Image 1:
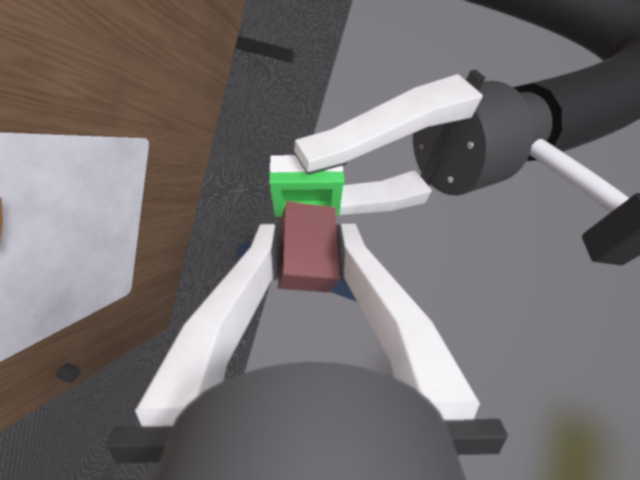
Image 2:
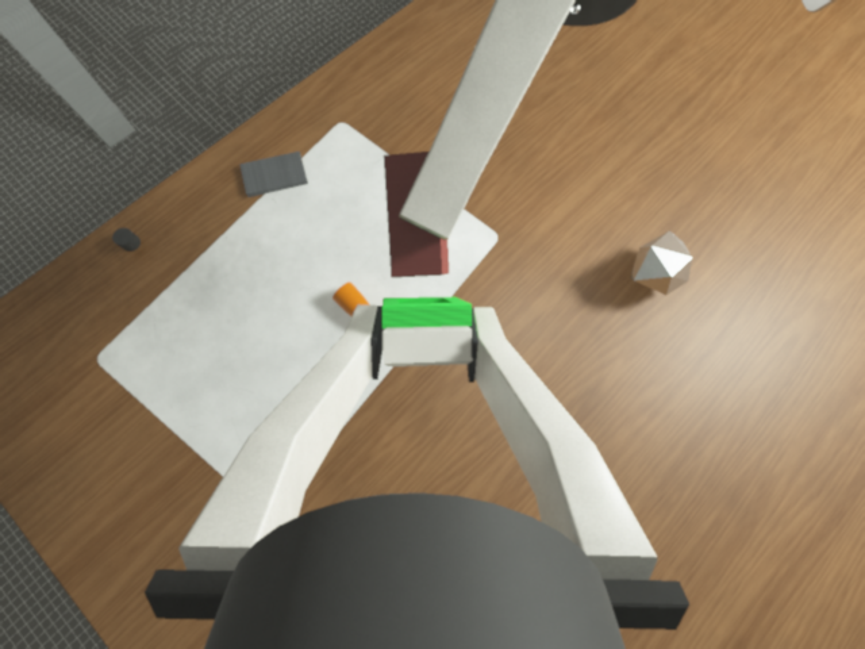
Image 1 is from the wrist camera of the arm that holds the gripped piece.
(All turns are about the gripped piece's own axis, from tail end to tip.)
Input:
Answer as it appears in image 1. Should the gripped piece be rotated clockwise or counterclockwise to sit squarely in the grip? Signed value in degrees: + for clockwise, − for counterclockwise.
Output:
-13

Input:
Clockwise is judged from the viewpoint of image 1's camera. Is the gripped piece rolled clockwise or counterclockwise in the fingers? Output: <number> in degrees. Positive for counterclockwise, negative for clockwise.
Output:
-13

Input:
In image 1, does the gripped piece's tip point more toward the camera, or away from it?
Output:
Away

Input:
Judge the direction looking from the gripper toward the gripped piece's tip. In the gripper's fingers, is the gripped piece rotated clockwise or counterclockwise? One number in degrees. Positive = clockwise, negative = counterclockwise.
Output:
13
